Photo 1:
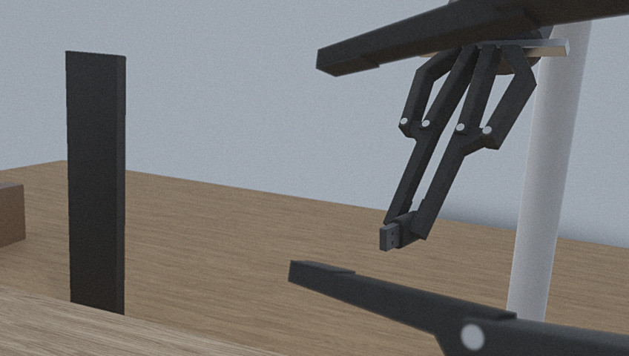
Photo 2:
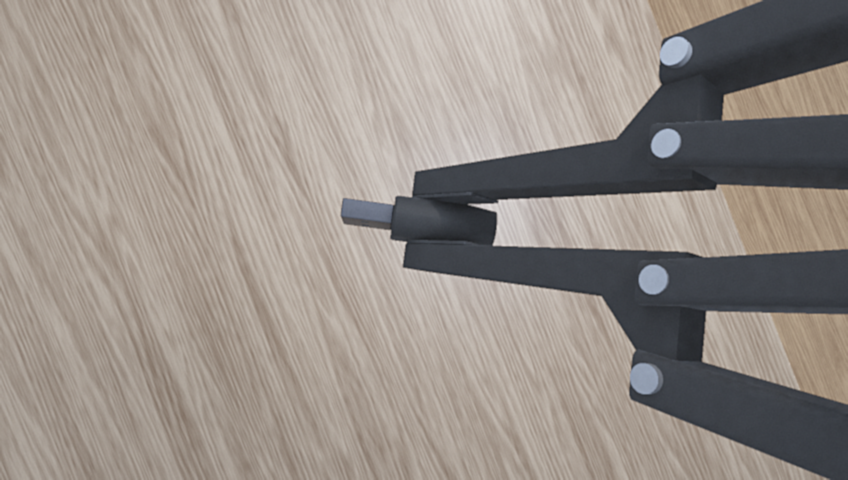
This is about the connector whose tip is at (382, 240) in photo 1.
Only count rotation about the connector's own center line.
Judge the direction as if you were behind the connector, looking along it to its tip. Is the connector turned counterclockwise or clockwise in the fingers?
clockwise
